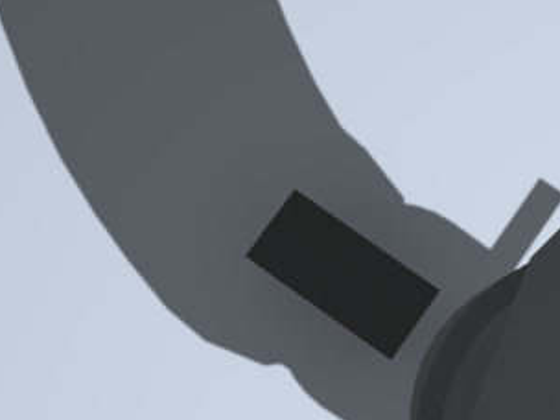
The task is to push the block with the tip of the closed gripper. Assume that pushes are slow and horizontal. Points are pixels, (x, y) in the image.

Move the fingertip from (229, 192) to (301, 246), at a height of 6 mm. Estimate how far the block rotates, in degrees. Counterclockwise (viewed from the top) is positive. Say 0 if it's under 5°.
0

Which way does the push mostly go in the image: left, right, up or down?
right
